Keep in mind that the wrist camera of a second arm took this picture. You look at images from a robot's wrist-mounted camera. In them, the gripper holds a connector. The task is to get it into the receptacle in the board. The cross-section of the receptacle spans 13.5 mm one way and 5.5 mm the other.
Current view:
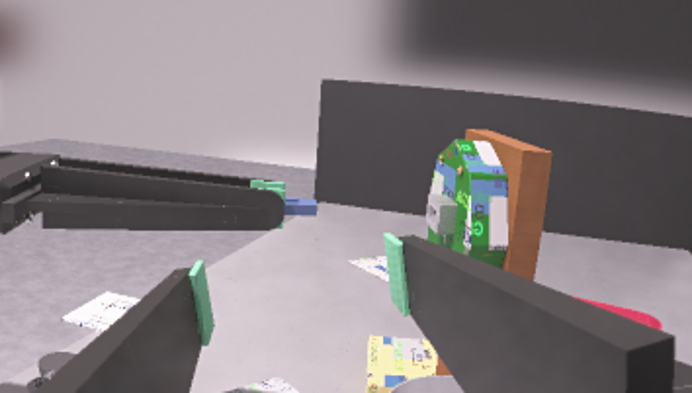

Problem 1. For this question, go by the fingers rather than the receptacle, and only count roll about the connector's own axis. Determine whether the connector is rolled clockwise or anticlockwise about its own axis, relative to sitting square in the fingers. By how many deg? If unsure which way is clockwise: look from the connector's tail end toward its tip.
Hard to tell from this view: probably between 20.0° clockwise and 13.0° anticlockwise. I'd look again from closer, or from another side.
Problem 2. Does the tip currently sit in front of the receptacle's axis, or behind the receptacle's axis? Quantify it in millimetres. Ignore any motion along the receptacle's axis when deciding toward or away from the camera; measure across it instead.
Unclear from this view: somewhere between 5.0 mm in front and 11.0 mm behind. A closer look or another angle would help.
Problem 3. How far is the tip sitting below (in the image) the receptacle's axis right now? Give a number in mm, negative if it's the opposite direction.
0.0
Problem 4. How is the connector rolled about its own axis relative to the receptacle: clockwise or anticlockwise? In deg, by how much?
Hard to tell from this view: somewhere between 16.0° clockwise and 17.0° anticlockwise. A closer look or another angle would help.
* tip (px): (316, 207)
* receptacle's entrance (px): (432, 213)
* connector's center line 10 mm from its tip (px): (295, 206)
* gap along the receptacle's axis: 55.7 mm
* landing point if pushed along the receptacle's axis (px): (432, 213)
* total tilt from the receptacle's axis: 0.0°
